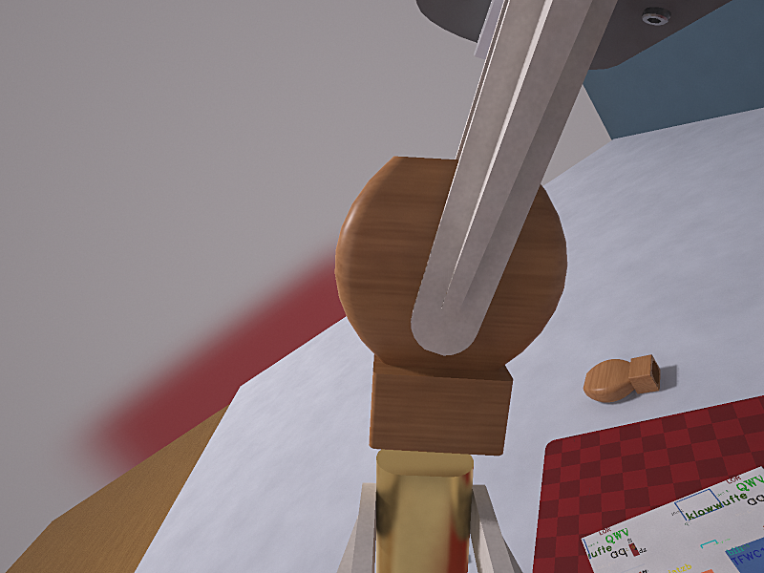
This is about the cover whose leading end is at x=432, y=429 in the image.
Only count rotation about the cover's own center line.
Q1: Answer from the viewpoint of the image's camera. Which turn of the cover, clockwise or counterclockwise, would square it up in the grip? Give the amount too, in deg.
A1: 5° clockwise

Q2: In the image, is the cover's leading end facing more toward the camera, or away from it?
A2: Away
